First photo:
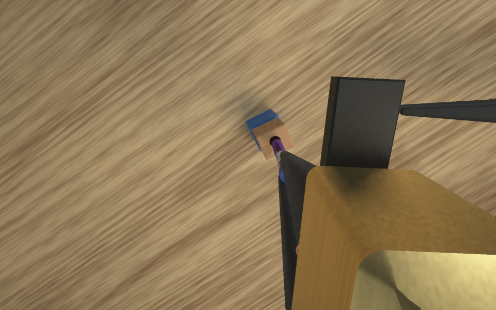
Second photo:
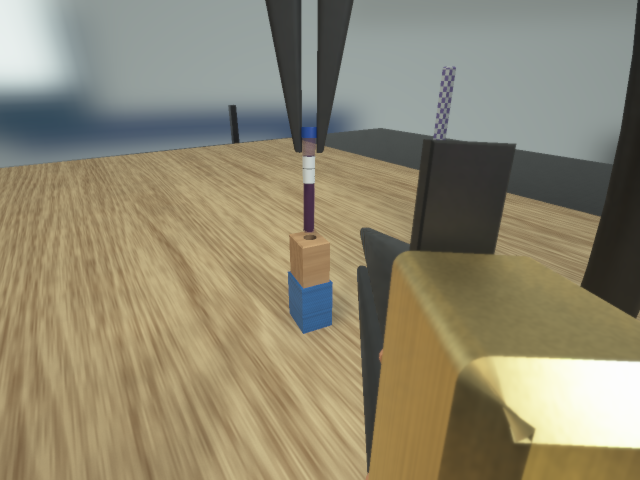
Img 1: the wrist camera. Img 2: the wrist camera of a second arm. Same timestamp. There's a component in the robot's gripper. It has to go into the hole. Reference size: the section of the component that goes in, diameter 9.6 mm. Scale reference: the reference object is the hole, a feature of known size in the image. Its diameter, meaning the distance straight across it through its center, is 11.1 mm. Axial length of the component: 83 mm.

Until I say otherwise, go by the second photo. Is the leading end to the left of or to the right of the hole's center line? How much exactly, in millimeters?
Left, 1 mm
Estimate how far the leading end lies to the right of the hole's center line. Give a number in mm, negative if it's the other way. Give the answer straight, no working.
-1
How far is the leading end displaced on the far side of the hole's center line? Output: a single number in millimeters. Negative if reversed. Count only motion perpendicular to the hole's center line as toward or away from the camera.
-1
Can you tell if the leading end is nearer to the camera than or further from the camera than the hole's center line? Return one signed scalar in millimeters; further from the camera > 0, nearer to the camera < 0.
-1
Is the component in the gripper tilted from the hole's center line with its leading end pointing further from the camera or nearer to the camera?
Nearer
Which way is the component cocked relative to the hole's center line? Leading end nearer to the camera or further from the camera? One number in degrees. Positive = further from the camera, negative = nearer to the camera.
-6
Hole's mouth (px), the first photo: (275, 141)
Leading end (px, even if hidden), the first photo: (276, 144)
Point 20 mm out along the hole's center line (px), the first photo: (279, 147)
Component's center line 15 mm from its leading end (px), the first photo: (278, 148)
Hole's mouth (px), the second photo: (309, 237)
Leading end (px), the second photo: (308, 231)
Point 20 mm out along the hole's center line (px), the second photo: (309, 215)
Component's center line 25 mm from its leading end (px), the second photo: (308, 202)
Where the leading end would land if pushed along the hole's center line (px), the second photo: (308, 237)
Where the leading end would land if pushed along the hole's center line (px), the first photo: (275, 142)
